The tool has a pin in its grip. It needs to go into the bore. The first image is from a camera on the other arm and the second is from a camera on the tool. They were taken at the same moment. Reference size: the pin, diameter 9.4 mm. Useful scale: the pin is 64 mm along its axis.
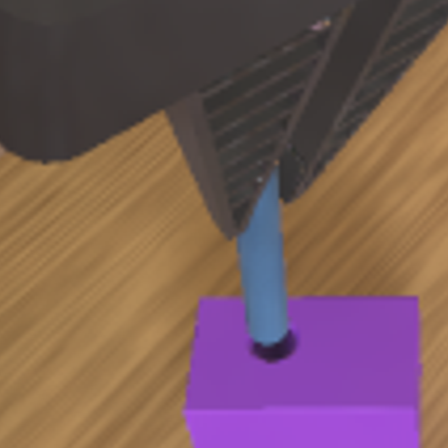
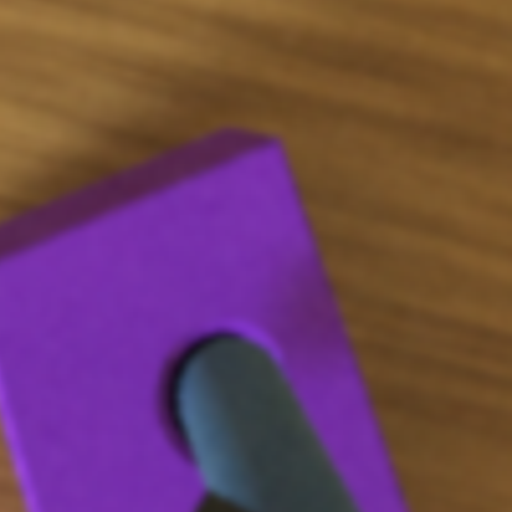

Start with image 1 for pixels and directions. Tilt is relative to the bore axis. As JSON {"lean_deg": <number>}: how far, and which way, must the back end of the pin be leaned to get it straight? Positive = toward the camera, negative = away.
{"lean_deg": -5}

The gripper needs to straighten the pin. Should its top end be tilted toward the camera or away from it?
away

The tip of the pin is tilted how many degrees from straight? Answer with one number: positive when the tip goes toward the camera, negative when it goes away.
-5°

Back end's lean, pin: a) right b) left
a

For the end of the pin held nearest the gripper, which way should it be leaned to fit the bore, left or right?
left

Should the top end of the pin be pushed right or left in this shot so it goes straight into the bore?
Left.
